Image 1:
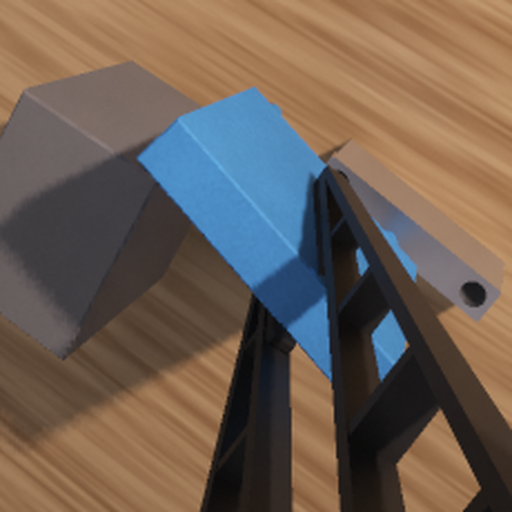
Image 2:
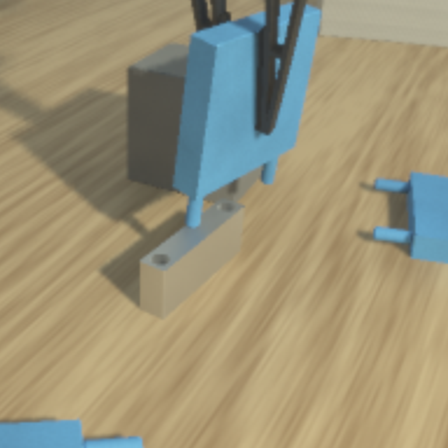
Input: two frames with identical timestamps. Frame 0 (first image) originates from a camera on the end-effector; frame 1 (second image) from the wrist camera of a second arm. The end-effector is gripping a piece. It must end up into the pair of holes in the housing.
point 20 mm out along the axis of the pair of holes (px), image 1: (386, 270)
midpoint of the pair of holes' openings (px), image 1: (403, 237)
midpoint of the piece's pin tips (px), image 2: (231, 202)
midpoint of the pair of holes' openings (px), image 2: (195, 231)
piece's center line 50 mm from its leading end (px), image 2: (254, 63)
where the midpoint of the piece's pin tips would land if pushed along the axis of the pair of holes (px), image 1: (329, 175)

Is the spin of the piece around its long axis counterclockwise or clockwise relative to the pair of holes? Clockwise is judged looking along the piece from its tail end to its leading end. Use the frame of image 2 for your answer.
clockwise

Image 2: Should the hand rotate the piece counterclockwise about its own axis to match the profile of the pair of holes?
yes
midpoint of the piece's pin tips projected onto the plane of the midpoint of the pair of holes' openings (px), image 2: (231, 204)
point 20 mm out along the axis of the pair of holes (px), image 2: (198, 173)
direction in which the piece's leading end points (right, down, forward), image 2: [-0.07, 0.82, 0.57]

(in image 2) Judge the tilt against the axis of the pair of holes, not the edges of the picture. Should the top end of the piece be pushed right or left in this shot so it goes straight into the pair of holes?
Left.

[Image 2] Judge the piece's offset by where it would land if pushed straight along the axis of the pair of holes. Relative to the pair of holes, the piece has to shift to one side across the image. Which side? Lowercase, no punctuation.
left

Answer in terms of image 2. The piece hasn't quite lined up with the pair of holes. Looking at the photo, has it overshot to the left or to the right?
It has overshot to the right.

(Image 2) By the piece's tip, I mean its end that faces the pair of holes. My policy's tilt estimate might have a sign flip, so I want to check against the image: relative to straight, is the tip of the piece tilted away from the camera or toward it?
The tip is tilted away from the camera.

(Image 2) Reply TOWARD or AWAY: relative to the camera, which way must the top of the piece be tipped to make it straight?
AWAY
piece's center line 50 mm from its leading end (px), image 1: (283, 236)

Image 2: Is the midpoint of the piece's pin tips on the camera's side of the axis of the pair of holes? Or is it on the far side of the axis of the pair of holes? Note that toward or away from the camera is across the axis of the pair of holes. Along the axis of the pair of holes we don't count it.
far side

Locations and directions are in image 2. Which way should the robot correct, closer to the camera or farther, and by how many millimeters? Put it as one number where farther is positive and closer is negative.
-18 mm
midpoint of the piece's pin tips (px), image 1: (328, 176)

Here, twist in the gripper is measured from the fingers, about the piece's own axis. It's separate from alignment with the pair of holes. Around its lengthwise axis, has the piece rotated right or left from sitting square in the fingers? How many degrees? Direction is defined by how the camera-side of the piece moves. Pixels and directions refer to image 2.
left, 10 deg
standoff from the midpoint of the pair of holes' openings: 1 mm

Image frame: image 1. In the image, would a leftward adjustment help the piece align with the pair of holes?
No

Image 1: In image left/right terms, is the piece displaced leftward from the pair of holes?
Yes

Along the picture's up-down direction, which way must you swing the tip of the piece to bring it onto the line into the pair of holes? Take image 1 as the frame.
Upward
